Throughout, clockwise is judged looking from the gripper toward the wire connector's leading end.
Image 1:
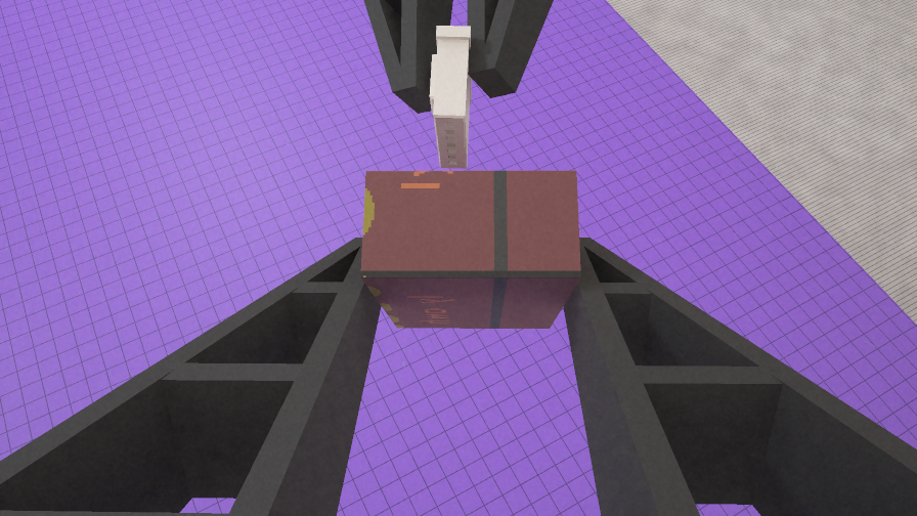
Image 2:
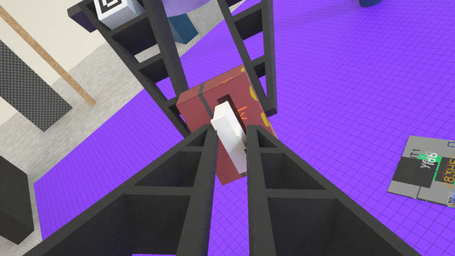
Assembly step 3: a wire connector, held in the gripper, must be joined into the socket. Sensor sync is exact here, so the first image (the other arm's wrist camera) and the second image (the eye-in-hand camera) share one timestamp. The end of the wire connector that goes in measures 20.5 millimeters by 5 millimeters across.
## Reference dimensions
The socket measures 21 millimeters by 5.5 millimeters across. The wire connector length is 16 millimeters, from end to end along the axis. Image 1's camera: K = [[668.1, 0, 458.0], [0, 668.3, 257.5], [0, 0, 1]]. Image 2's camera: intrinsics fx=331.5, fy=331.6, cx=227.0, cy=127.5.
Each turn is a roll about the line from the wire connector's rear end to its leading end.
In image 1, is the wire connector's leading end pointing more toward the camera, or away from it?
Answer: toward
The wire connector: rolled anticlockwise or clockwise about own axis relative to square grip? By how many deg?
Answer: anticlockwise, 26°
